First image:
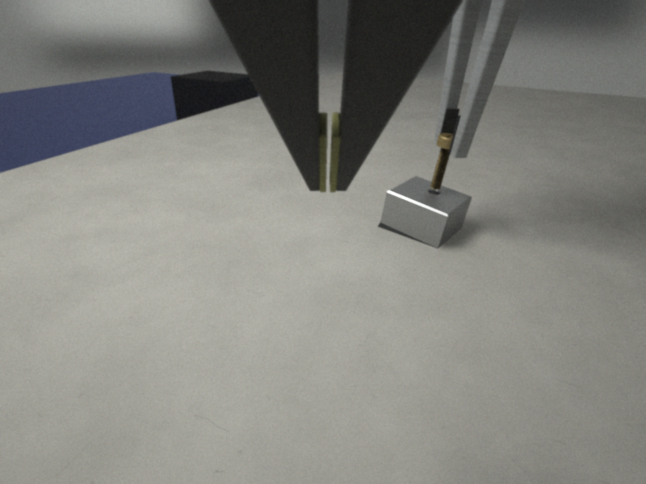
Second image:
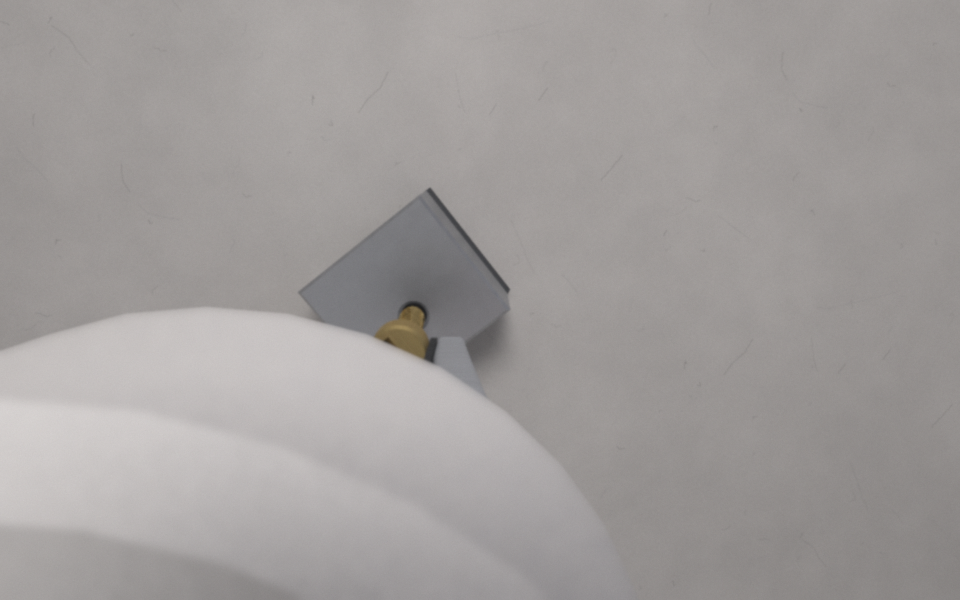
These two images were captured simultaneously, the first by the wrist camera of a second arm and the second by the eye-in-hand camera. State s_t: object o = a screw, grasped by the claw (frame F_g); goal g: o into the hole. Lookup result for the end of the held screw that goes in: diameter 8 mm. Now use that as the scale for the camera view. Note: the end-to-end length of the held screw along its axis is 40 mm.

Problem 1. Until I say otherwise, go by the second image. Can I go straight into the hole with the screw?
Yes. It's lined up and straight, so push it straight in.
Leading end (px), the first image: (435, 187)
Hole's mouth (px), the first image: (434, 191)
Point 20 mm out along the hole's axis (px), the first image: (441, 167)
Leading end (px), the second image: (412, 318)
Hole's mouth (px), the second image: (413, 316)
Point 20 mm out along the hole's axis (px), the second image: (406, 332)
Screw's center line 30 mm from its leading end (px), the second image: (402, 344)
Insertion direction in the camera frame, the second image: [0.00, -0.20, 0.98]
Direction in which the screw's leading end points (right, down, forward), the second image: [-0.01, -0.20, 0.98]
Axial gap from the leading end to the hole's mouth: 3 mm
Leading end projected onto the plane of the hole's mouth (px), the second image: (413, 316)
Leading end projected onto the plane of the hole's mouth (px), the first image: (434, 191)
